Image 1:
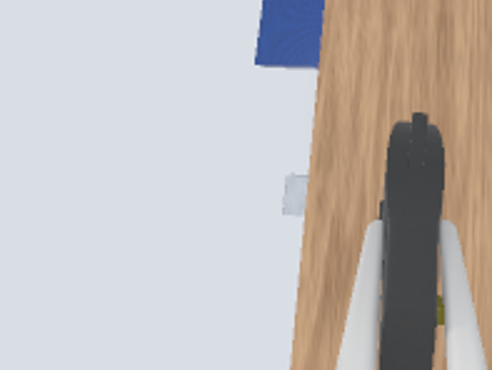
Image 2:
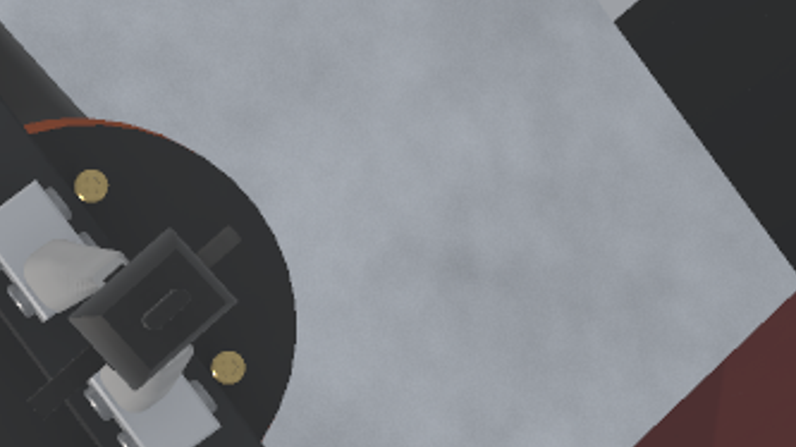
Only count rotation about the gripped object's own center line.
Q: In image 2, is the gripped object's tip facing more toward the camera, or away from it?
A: Toward
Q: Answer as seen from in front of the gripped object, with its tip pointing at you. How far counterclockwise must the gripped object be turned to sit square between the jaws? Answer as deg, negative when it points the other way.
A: -5
